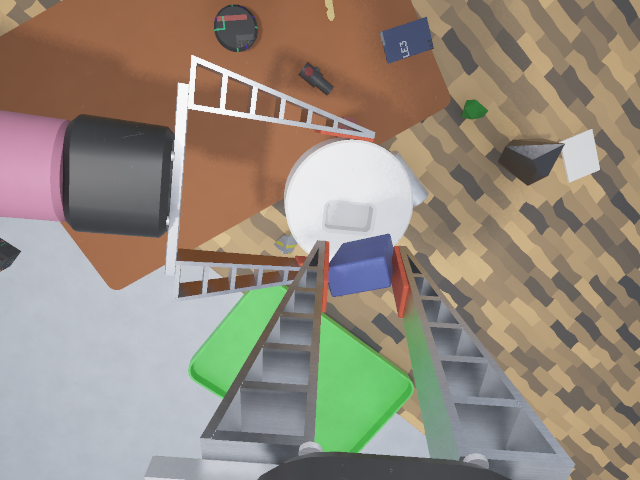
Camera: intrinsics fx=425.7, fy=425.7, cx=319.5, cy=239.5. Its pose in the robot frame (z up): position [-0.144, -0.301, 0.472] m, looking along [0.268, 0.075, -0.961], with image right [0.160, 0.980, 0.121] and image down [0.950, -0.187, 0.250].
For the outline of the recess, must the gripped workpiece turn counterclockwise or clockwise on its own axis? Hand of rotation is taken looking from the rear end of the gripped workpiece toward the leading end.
clockwise

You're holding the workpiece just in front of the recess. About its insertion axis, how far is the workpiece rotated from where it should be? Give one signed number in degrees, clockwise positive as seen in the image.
-22°

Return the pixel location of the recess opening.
x=349, y=218

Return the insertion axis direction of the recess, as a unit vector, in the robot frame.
[-0.04, 0.01, -1.00]

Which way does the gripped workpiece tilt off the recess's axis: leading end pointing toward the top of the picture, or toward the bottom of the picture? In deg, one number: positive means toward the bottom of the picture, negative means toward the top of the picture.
4

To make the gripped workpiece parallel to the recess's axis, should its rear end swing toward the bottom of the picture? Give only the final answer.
yes

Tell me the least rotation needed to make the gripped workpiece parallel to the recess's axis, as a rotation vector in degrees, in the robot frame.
[-18, 7, 1]

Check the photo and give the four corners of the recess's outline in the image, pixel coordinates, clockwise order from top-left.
x=328, y=202, x=374, y=207, x=370, y=233, x=324, y=229

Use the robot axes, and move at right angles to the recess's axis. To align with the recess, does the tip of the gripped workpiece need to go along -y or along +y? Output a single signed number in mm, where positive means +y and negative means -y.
0

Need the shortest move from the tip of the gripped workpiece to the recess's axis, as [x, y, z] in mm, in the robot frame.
[-4.8, 0.0, 0.2]

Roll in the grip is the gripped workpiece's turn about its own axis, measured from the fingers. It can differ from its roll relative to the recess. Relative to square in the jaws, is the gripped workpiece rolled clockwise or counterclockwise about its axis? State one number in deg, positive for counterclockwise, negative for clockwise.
19

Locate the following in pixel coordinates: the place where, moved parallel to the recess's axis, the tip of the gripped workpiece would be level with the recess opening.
x=350, y=225

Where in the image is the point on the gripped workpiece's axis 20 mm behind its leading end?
x=364, y=261

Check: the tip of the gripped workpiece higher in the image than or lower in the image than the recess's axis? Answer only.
lower

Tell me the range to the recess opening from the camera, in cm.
26.0 cm

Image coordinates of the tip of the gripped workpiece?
x=368, y=250

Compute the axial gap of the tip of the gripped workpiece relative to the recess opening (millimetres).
48

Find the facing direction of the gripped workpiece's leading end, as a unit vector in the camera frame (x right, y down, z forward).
[0.21, -0.22, 0.95]

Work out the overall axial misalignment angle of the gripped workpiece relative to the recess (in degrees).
19
